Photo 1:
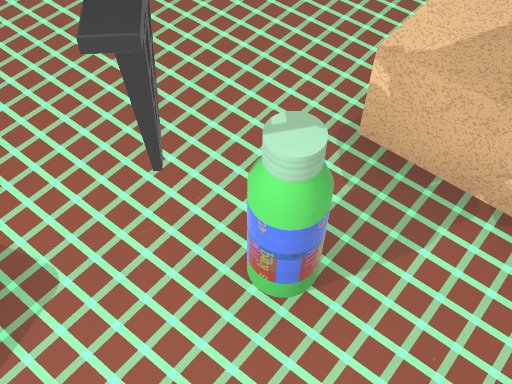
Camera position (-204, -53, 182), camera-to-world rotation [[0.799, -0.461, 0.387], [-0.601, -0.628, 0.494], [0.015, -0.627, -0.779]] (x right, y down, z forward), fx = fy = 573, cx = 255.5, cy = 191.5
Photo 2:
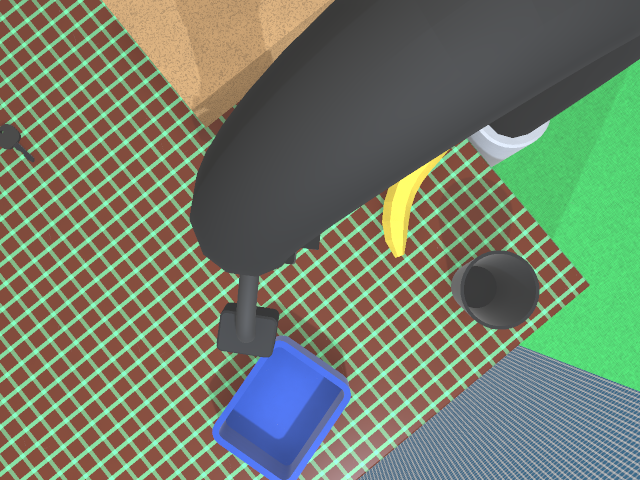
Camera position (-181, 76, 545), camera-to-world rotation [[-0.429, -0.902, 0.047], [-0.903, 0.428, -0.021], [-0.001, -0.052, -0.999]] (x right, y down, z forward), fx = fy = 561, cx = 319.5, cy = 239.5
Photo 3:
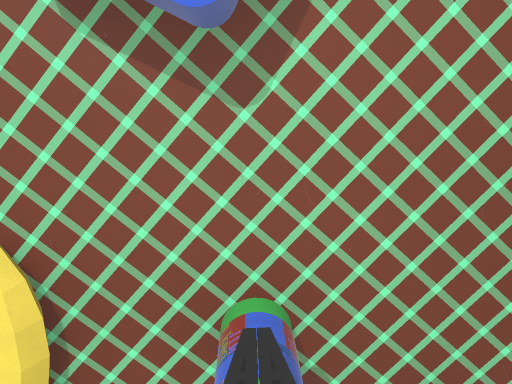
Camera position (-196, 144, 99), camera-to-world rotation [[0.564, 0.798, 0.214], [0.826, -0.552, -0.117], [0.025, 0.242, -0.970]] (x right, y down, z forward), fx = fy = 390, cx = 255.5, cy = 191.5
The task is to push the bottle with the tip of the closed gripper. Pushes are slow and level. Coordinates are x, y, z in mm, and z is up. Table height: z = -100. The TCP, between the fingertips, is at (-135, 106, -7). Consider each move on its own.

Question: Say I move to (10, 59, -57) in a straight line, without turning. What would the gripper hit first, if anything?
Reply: The bottle

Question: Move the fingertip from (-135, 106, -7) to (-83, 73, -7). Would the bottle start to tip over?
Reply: Yes.
